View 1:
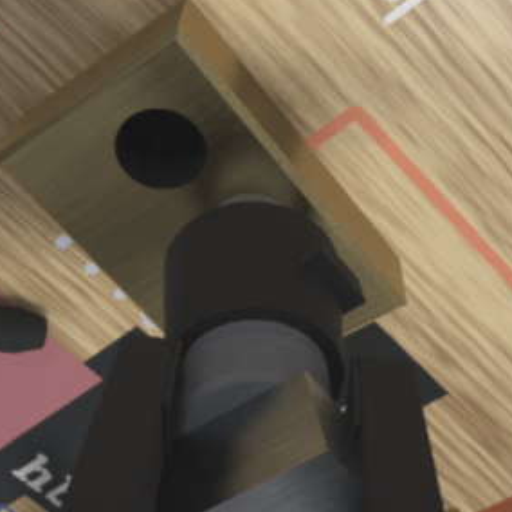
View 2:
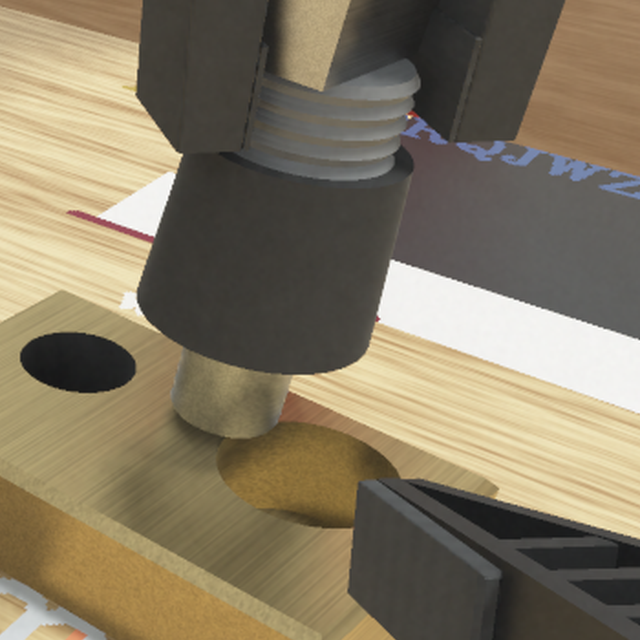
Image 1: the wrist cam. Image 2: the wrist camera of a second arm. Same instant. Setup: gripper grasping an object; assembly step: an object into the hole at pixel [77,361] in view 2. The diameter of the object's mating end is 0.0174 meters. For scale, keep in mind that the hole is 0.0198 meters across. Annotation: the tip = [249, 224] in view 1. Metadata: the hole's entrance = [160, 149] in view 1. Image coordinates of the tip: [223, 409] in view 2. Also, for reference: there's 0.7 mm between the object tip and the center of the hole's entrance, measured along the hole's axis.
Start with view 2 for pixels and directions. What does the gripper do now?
Tilt the object's back end 3.5° left, pivoting on its tip. Move the object 24.6 mm left and 8.7 mm away from the camera. Then guide it straight in.
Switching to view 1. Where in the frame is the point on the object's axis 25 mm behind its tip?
[252, 299]
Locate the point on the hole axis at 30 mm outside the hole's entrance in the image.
[137, 232]
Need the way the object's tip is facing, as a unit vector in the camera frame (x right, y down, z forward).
[0.03, -0.48, 0.87]
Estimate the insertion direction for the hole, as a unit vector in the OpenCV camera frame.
[0.10, -0.48, 0.87]
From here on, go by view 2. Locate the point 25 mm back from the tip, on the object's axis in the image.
[264, 271]
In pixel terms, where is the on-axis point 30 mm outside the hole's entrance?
[101, 199]
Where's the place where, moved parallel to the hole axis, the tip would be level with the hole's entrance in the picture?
[222, 412]
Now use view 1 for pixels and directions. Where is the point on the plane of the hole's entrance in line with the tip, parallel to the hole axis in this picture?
[249, 223]
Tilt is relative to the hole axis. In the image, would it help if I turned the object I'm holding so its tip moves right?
Yes
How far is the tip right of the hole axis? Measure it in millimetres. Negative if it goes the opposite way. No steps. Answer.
21.8
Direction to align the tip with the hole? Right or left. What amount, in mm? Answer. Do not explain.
21.8 mm left
